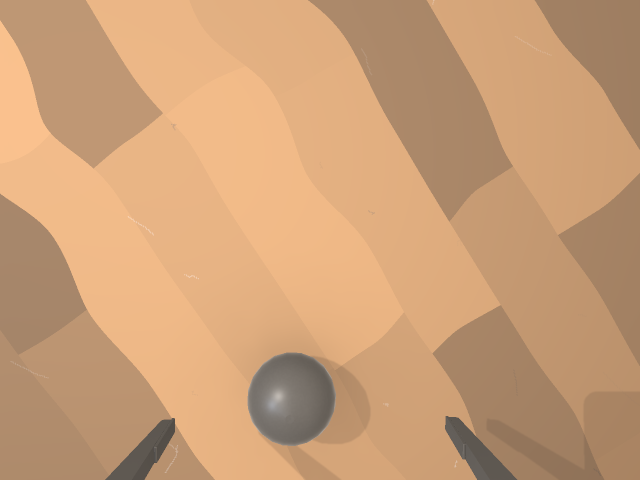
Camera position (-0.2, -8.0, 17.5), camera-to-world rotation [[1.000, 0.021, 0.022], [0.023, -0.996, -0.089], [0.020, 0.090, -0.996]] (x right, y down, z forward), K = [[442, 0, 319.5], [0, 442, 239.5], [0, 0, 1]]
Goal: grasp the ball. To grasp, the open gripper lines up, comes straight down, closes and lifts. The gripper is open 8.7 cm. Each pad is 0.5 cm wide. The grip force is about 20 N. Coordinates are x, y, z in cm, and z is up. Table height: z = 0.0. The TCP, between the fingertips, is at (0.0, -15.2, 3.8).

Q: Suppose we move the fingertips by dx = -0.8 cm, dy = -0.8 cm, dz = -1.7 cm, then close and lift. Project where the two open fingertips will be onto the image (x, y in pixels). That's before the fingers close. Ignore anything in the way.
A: (168, 421) and (408, 419)

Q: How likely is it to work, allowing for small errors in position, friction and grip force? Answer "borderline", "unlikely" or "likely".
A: borderline

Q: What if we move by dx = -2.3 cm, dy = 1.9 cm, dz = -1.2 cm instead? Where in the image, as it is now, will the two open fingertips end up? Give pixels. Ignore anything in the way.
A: (119, 352) and (372, 350)

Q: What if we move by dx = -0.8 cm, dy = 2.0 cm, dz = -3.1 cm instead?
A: (177, 334) and (401, 333)

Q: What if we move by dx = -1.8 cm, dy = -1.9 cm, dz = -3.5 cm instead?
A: (156, 425) and (372, 423)
